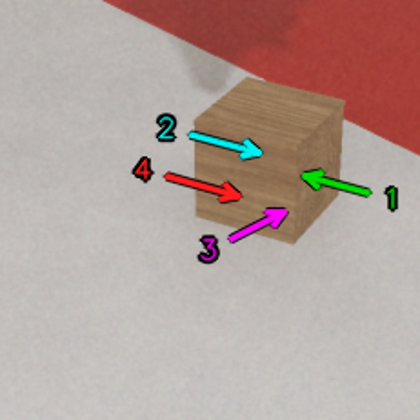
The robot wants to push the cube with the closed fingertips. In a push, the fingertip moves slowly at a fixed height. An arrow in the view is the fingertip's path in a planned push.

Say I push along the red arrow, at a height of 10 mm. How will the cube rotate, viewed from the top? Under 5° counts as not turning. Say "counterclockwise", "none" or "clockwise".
counterclockwise
